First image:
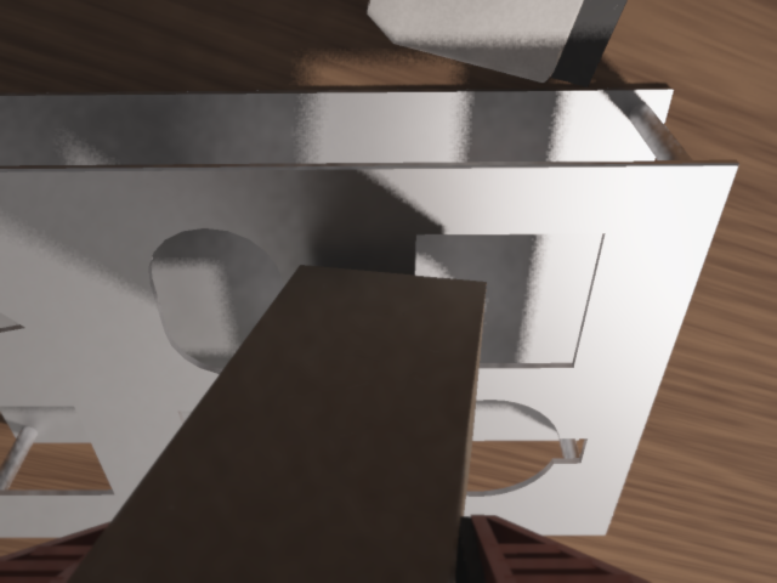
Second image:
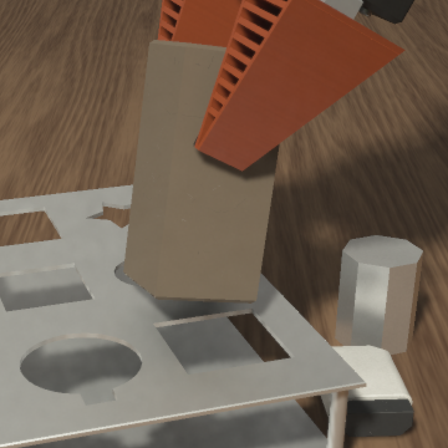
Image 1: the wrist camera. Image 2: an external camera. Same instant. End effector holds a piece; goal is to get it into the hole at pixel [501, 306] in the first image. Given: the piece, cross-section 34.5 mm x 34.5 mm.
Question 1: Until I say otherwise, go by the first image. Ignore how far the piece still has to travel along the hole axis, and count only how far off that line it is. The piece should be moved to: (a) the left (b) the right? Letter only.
b
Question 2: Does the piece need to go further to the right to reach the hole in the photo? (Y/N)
Y
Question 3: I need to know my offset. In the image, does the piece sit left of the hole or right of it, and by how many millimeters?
Left of it, 23 mm
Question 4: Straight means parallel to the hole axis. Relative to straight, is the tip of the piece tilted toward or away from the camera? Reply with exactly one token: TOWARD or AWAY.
AWAY
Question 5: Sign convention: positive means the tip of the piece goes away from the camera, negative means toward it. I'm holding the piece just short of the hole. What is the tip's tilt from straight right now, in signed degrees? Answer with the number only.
12.2
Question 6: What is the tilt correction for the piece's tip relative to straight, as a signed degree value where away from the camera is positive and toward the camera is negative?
-12.2°
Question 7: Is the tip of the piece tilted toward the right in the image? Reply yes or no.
yes
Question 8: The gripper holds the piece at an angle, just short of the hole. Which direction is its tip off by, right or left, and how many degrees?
Right, 9.2 degrees
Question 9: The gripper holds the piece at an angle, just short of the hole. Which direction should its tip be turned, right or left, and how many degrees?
Left, 9.2 degrees
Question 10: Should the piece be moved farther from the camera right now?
No
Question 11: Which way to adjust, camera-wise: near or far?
Near.
